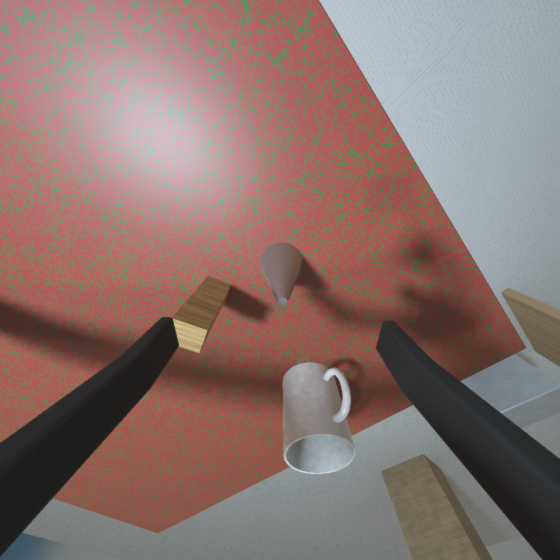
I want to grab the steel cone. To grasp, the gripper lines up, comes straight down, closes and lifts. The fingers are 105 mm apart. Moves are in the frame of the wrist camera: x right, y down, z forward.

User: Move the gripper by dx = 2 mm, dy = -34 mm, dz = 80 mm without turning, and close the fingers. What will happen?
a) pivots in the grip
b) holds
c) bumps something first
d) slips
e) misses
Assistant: d

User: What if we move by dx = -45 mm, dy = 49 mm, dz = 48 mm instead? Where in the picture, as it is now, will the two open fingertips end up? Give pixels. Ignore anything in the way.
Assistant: [148, 381] and [288, 383]

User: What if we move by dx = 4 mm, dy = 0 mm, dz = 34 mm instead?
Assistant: [208, 319] and [360, 321]

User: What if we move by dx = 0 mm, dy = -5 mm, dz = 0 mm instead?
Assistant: [176, 323] and [379, 326]
